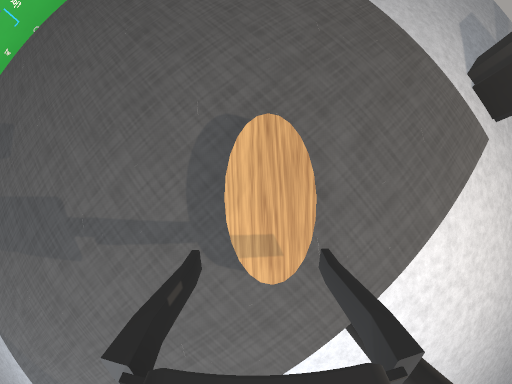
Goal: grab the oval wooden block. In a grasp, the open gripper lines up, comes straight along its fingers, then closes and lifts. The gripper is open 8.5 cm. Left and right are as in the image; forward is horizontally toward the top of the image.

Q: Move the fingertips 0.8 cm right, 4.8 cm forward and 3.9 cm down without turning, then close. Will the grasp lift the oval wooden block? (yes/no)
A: yes

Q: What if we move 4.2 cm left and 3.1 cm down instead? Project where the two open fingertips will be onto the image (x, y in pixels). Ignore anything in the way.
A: (163, 250) and (260, 252)

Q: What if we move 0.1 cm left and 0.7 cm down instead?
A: (201, 258) and (315, 256)
